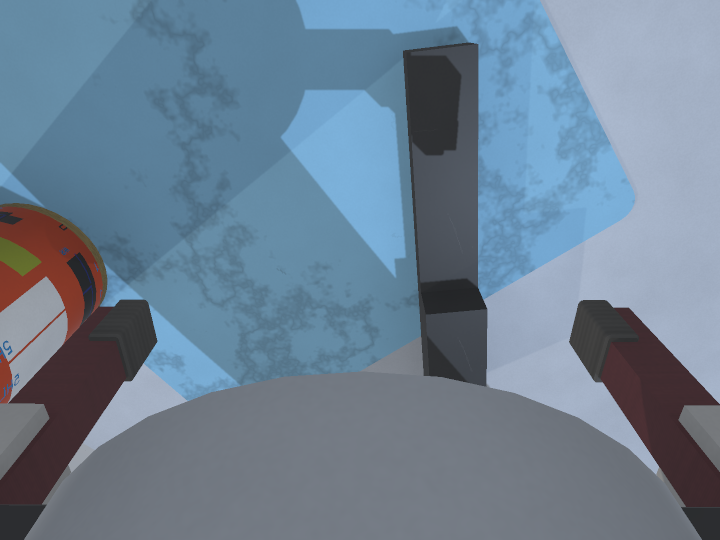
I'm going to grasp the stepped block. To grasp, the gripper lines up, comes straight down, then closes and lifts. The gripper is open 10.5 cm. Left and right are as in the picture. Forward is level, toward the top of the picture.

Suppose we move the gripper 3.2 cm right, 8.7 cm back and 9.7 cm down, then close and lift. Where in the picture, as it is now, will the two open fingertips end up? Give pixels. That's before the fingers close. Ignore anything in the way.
(322, 358) and (526, 358)

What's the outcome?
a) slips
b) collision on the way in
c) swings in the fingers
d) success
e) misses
d
